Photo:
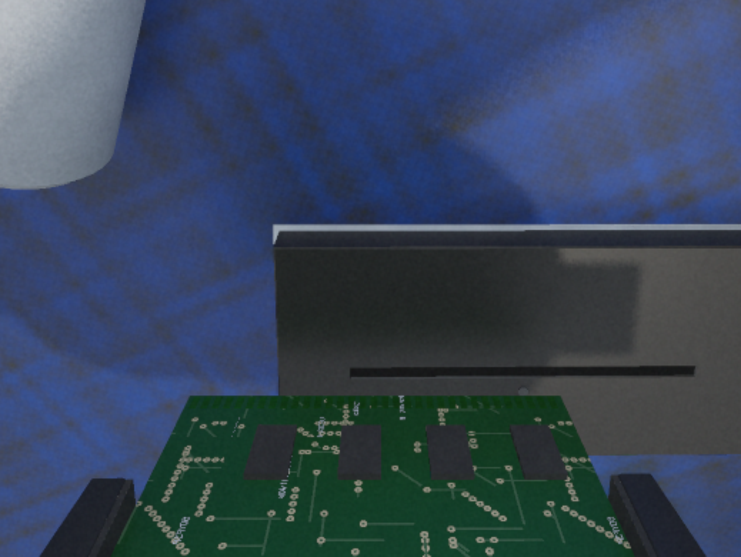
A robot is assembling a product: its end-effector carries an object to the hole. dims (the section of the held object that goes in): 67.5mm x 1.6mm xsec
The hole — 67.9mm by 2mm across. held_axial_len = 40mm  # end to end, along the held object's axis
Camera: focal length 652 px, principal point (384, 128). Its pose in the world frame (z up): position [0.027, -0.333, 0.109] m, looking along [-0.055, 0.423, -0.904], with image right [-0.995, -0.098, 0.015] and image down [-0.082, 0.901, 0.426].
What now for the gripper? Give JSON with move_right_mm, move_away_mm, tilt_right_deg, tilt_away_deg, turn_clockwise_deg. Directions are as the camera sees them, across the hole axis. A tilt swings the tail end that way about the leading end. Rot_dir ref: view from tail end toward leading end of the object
{"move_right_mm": 28.6, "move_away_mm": 6.2, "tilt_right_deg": 0, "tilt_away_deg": 3, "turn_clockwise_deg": 0}

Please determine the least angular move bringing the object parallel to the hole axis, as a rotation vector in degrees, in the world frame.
[-3, -1, 0]

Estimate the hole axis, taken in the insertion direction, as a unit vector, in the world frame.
[-0.02, 0.21, -0.98]

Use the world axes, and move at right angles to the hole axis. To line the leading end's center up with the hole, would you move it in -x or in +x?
-x

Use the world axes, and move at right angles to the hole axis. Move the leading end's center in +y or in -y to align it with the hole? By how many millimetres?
-y, 2.1 mm
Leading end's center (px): (375, 399)
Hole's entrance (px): (524, 372)
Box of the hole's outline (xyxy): [355, 366, 691, 378]
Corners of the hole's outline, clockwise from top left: (355, 368), (691, 366), (690, 375), (355, 378)
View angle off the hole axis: 36 deg
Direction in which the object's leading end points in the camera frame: [0.00, -0.18, 0.98]
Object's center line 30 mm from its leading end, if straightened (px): (376, 536)
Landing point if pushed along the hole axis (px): (375, 370)
